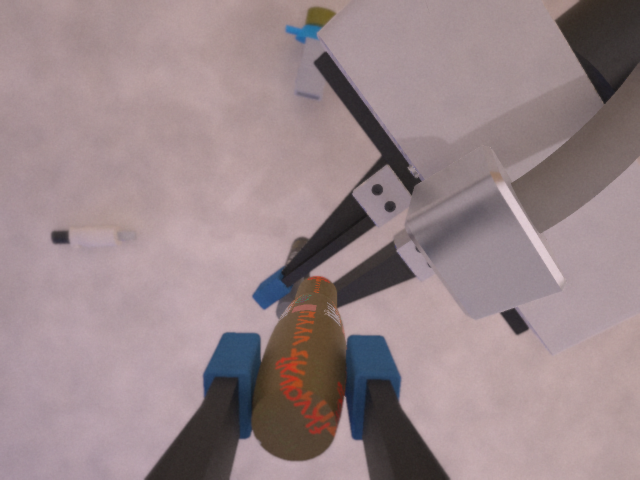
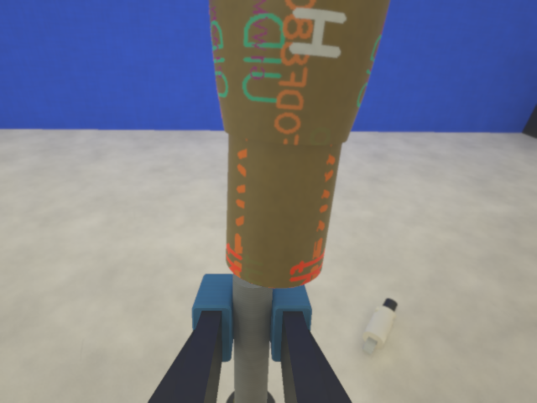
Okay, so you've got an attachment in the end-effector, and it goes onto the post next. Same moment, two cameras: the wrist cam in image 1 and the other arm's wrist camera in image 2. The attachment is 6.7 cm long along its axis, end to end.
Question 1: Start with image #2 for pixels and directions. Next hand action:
Tilt the attachment's rear end 2° left, pivoting on its leading end. Move the attachment 3.8 mm left and 19.2 mm to the far side. Then slide it straight on.
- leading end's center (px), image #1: x=317, y=294
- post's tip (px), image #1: x=286, y=312
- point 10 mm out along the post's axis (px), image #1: x=284, y=322
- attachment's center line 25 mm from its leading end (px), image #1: x=311, y=324
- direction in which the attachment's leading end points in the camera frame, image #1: [0.06, -0.22, 0.97]
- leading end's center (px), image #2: x=273, y=259
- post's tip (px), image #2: x=253, y=275
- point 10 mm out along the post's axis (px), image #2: x=253, y=237
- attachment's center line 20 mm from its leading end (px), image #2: x=286, y=125
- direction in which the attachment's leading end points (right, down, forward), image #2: [-0.07, 0.93, 0.37]
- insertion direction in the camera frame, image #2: [-0.03, 0.92, 0.40]
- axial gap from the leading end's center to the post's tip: 17.1 mm
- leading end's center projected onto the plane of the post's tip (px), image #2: x=269, y=342
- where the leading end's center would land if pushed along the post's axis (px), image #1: x=317, y=279
